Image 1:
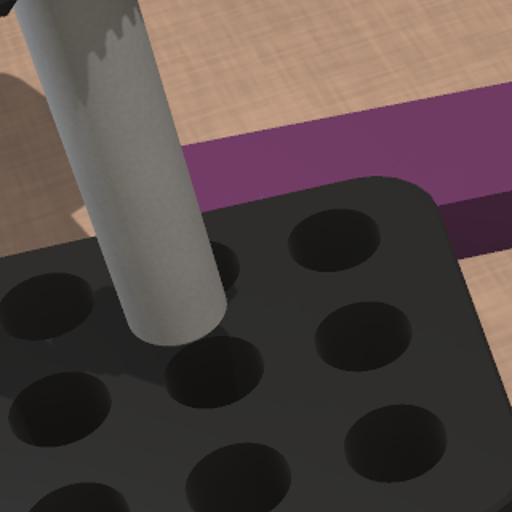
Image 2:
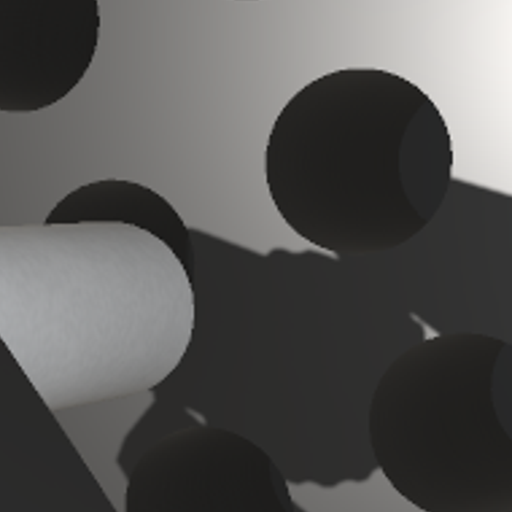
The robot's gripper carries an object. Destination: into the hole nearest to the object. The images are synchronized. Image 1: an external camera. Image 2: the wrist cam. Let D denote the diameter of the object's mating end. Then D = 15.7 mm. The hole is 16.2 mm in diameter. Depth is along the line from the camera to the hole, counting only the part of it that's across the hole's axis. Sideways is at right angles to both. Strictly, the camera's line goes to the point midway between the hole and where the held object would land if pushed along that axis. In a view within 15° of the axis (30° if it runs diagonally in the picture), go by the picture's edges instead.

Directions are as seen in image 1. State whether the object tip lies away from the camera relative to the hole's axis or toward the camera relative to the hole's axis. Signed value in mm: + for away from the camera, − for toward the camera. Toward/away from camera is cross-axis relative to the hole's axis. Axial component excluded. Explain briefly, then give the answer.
Image 1: leading end at x=178, y=314, hole at x=214, y=371
Image 2: leading end at x=114, y=309, hole at x=112, y=265
Let g be the gap along the axis, d the offset away from image 1's camera, and s the offset to the right in image 1
s ≈ -2.6 mm
In image 1 it looks 10.3 mm out along the axis: 0.71 g + 0.7 d = 10.3
In image 2 it looks 3.9 mm across the axis (down is positive): 0.94 d + 0.35 s = 3.9
Solving: g = 9.5 mm, d = 5.1 mm
=> 5.1
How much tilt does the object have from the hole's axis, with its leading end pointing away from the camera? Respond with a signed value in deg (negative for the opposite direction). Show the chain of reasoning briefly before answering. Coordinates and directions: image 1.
Leading end at x=178, y=314
50 mm back along its center line: x=94, y=57
If it were straight, that would be at x=95, y=56
The difference has a component of 1.0 px toward the camera
At about 4.28 px/mm, that's 1.0 / 4.28 = 0.2 mm
Its back end leans asin(0.2 / 50) = 0° that way
=> 0
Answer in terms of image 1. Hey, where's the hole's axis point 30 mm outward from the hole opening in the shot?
x=170, y=233
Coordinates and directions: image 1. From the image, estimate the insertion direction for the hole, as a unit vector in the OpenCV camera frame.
[0.02, 0.65, 0.76]
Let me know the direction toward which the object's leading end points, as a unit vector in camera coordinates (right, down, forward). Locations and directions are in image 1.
[0.02, 0.65, 0.76]
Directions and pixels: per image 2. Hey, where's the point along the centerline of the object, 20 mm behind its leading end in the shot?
x=9, y=322
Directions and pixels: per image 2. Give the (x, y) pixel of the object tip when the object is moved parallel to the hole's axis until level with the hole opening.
x=157, y=303
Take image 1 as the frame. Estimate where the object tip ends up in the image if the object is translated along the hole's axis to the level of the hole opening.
x=191, y=355
